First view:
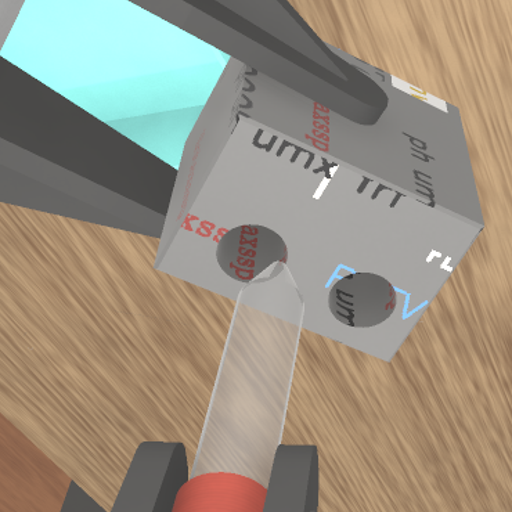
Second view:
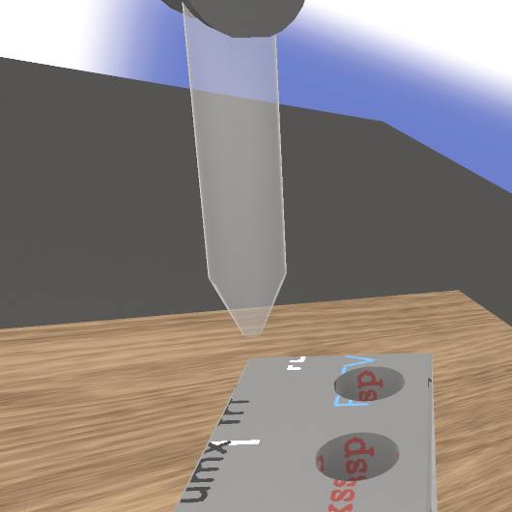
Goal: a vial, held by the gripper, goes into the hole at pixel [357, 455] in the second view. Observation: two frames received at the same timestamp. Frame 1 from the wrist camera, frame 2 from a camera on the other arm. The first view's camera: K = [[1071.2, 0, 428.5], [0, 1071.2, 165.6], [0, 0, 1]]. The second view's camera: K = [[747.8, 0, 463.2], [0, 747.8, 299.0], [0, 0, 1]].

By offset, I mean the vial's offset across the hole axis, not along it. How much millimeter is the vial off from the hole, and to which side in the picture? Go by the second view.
12 mm to the left

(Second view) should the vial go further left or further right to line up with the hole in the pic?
further right

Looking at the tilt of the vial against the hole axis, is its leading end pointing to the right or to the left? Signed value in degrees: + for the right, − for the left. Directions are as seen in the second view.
-3

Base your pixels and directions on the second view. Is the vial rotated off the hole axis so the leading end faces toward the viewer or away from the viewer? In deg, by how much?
4° away

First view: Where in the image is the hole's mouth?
[252, 254]

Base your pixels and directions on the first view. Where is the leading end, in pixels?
[279, 267]

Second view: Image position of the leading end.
[252, 332]

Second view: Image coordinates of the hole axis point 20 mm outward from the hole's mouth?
[346, 320]

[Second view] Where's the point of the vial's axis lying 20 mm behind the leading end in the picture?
[241, 177]

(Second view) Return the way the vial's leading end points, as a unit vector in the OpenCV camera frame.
[-0.06, 0.90, 0.44]

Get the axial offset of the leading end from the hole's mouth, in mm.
19

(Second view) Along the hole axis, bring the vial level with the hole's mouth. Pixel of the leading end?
[269, 459]

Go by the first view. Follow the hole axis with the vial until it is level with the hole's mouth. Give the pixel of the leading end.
[284, 198]
